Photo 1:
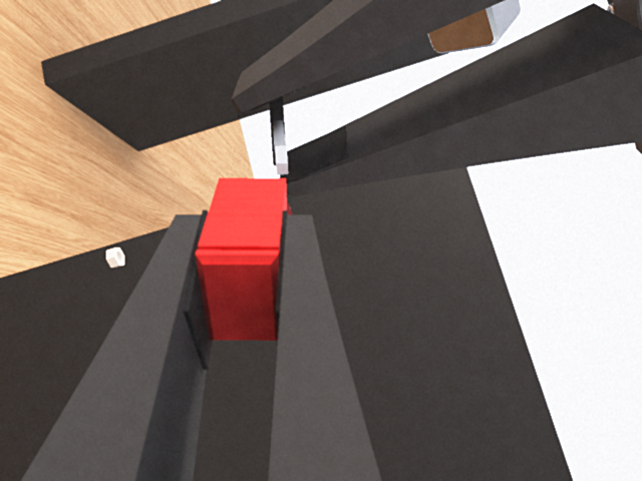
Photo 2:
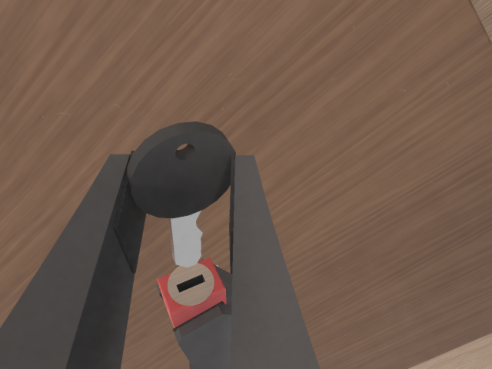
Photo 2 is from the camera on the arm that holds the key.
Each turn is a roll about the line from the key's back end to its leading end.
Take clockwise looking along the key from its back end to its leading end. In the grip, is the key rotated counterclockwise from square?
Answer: Yes
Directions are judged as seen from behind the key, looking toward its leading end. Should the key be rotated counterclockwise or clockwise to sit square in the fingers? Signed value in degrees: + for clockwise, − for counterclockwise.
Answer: 25
